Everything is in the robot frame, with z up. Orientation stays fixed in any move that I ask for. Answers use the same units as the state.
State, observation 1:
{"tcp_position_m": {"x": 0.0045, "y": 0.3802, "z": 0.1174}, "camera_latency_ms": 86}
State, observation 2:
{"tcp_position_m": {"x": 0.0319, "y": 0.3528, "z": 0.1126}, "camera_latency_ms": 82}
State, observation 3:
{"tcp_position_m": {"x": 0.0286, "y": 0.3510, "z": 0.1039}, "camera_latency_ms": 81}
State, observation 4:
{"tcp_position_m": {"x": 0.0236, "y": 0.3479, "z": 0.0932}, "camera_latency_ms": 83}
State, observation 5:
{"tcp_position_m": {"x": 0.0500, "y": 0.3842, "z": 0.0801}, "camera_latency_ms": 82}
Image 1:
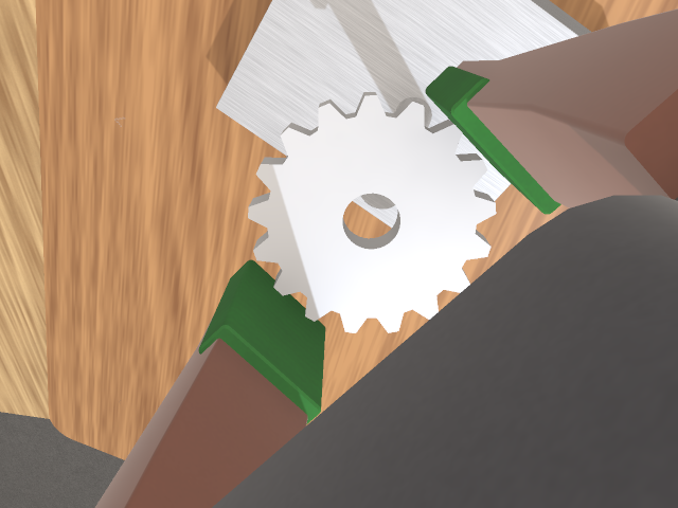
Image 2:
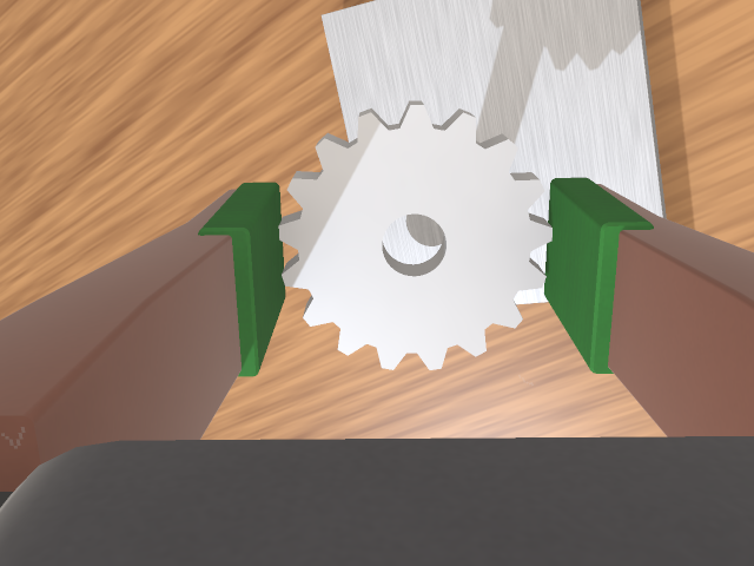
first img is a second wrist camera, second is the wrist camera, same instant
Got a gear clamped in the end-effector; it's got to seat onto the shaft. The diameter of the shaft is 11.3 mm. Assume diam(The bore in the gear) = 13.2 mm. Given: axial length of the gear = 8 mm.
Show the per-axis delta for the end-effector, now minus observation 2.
{"x": 0.0181, "y": 0.0314, "z": -0.0325}
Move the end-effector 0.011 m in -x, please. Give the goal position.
{"x": 0.0390, "y": 0.3842, "z": 0.0801}
